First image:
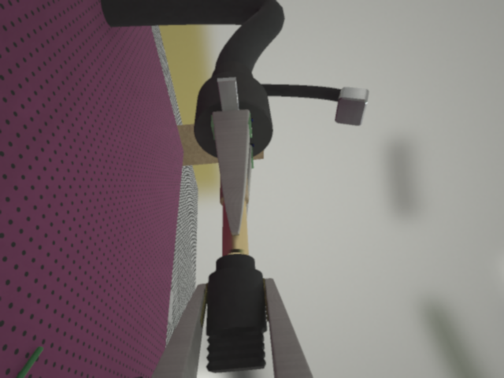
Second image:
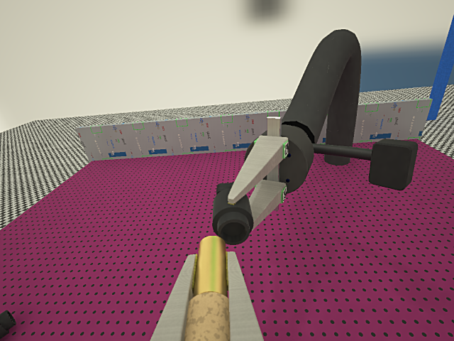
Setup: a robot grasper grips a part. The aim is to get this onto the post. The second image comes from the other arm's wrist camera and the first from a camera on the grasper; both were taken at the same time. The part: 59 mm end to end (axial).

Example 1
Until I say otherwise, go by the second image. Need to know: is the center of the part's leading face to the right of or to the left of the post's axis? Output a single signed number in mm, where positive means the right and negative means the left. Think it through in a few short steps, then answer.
Leading end at (233,232), post at (212,244)
Gap along the axis ≈ 9.9 mm
Pushed straight on, it lands at (234,241)
Its miss has a component of 21.9 px to the right
Scale that way ≈ 1.34 px/mm
Offset = 21.9 / 1.34 = 16.3 mm
So: +16.3
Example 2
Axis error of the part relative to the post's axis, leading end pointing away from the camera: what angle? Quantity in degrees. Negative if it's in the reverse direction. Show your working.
Leading end at (233,232)
30 mm back along its center line: (231,211)
If it were straight, that would be at (231,211)
The difference has a component of 0.0 px nearer to the camera
At about 0.93 px/mm, that's 0.0 / 0.93 = 0.0 mm
Its rear end leans asin(0.0 / 30) = 0° that way
So: 0
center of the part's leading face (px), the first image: (235,261)
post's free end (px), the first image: (235,257)
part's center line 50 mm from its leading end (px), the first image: (237,350)
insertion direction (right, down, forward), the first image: [-0.07, -0.79, 0.61]
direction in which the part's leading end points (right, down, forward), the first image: [-0.07, -0.79, 0.61]
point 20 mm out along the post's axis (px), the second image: (213,227)
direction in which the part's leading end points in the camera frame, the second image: [0.05, 0.41, -0.91]
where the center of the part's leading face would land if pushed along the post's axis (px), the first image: (235,247)
